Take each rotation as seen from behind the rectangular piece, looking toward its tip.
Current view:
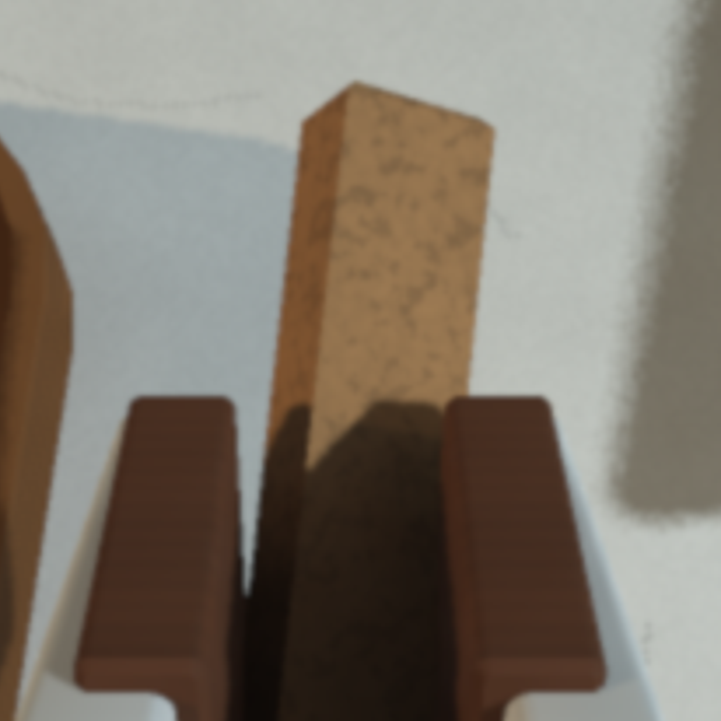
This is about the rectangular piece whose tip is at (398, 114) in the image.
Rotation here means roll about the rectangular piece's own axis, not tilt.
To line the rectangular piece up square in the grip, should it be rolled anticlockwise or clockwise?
anticlockwise
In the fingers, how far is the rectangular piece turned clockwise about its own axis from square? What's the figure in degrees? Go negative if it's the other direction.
25
